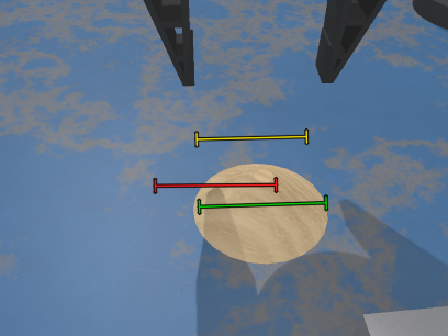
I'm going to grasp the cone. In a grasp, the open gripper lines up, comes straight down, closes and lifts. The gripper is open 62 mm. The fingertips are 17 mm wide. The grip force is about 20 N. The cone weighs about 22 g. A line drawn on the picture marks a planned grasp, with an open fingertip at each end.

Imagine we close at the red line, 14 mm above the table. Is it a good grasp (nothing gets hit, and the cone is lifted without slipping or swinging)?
No.
